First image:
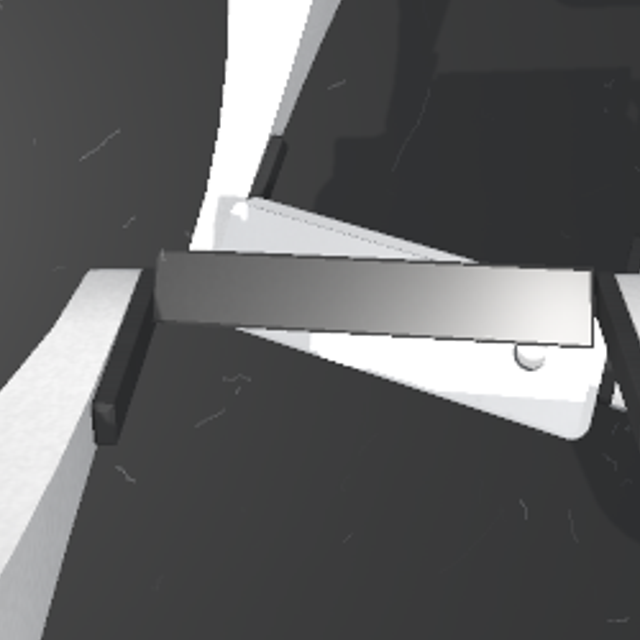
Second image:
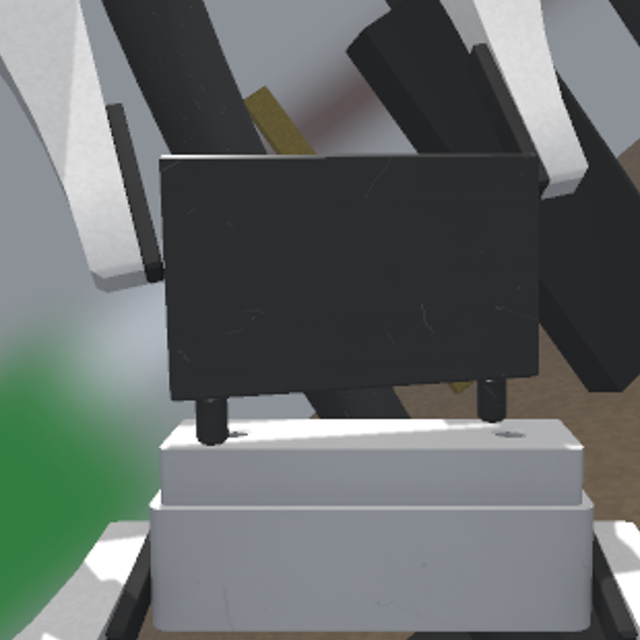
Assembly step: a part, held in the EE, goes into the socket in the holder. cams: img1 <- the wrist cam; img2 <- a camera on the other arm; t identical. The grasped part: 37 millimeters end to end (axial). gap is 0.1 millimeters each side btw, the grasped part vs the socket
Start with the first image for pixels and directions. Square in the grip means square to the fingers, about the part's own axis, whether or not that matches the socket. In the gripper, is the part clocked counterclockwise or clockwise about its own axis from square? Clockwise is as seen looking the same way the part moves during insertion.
clockwise
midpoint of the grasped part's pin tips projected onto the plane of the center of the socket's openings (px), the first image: [413, 293]

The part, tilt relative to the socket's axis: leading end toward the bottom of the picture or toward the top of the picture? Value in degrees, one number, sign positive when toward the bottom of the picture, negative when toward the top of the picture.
0

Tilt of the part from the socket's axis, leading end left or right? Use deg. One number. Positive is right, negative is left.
-1
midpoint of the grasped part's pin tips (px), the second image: [357, 431]
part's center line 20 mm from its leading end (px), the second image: [354, 283]
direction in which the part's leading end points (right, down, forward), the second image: [0.02, 0.99, 0.11]
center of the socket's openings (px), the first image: [395, 312]
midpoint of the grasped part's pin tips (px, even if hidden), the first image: [412, 293]

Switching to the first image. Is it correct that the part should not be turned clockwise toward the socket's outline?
No
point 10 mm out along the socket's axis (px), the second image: [371, 361]
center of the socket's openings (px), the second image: [371, 432]
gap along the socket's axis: 0.0010 m

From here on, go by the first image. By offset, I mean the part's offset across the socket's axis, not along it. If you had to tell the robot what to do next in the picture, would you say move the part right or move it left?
I'd say move it left.

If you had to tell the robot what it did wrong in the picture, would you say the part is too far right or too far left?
I'd say it's too far right.
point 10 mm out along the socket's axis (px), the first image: [381, 313]
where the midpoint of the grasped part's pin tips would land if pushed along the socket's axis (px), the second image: [357, 438]

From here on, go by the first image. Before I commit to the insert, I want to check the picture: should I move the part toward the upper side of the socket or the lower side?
Move it toward the lower side in the picture.

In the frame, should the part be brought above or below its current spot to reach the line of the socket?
Below

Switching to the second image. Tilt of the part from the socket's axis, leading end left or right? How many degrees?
1° right

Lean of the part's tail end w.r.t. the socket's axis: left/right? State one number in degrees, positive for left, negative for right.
1
